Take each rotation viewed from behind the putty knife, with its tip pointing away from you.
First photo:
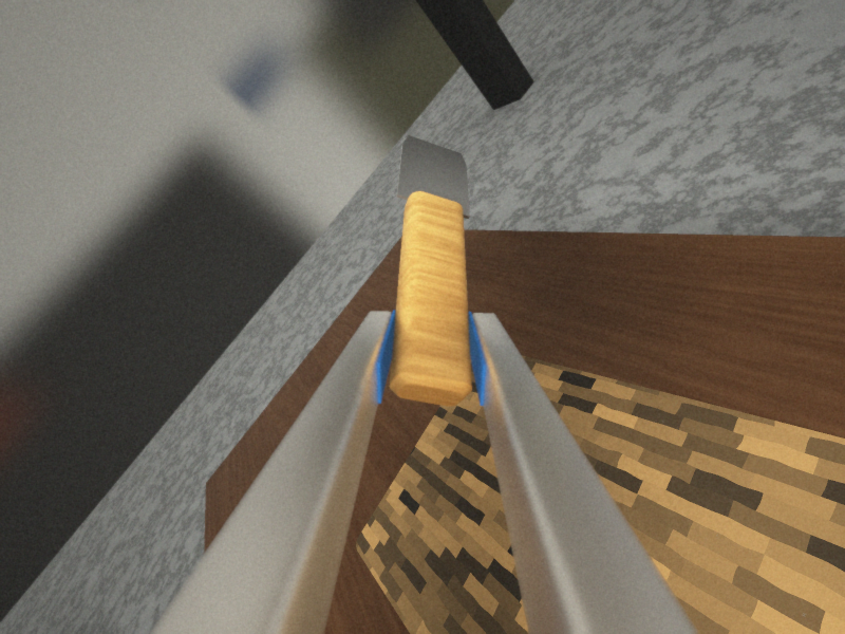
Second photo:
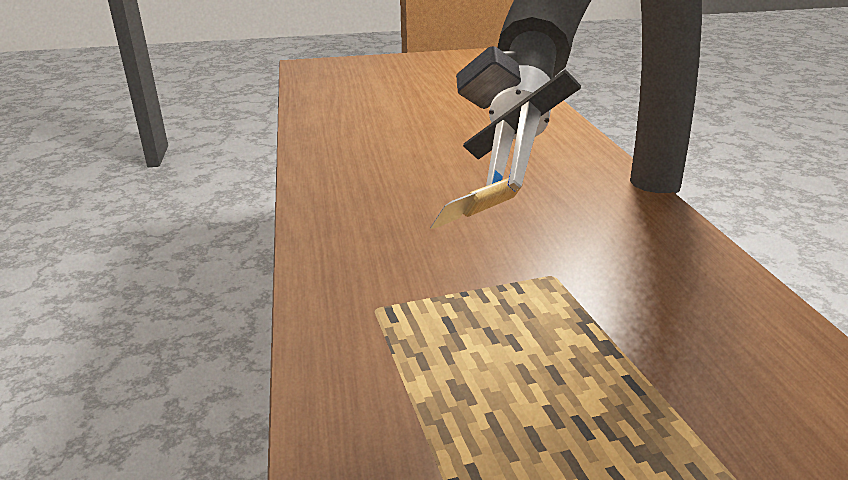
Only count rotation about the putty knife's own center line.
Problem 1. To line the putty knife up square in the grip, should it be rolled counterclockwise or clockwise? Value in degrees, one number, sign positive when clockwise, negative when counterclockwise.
-20
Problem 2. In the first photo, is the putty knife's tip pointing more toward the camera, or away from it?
away
